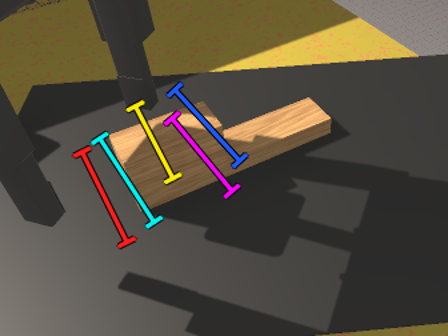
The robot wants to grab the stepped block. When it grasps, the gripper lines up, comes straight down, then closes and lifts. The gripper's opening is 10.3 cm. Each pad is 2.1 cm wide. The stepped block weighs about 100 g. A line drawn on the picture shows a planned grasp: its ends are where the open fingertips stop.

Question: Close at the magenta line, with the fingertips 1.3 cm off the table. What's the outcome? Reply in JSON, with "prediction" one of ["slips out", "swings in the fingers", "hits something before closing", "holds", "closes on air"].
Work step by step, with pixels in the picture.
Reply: Open fingertips: (171, 118) and (232, 191)
Way in: clear.
The fingers overlap it by 3.6 cm from their tips.
Width at the pads: 3.3 cm
Once gripped, the pads press on it head-on.
Weight: about 100 g
Center of mass: (203, 149), 0.1 cm horizontally from the middle of where it's gripped
The pads can hold that.
Answer: {"prediction": "holds"}
